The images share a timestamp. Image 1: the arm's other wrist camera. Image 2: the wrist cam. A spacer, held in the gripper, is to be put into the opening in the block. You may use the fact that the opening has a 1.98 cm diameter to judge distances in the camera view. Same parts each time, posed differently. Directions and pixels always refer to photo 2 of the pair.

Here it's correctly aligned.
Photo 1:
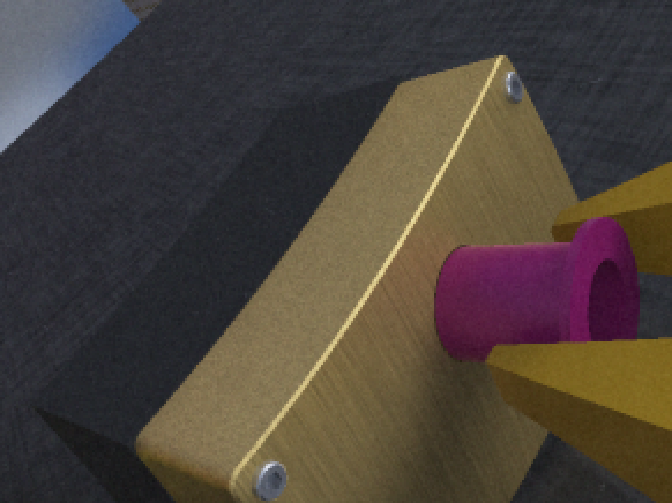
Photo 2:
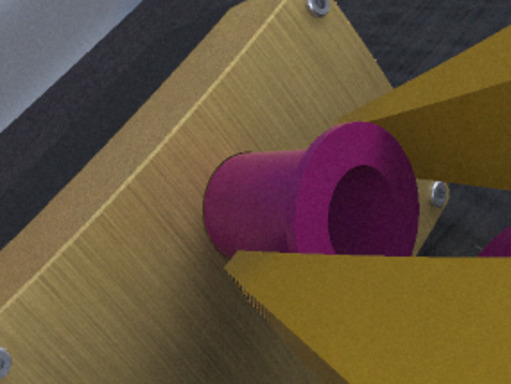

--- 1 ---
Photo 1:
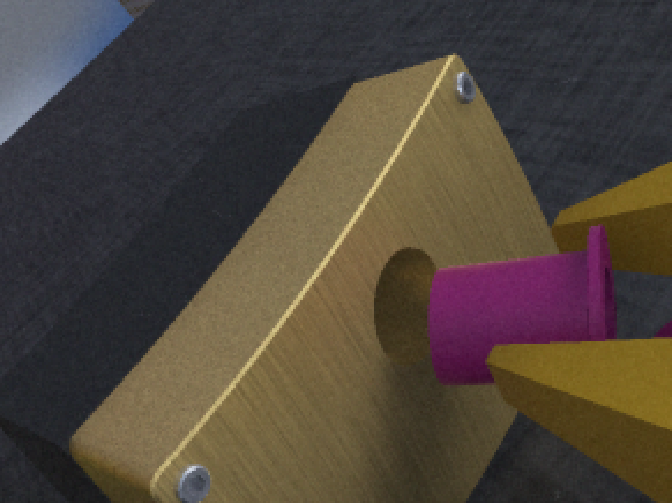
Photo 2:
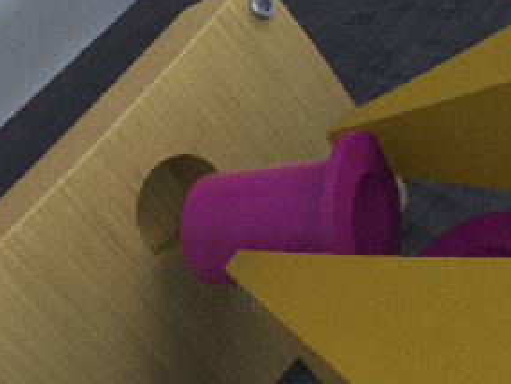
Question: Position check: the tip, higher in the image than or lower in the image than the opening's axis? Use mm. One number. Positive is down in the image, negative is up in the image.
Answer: 2.7
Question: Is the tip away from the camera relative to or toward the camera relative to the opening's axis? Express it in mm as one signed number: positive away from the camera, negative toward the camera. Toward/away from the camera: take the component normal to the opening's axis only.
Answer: 3.4
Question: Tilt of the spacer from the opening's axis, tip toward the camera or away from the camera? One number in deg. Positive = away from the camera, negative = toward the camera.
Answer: -20
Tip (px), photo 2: x=215, y=229
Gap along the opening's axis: 6.0 mm
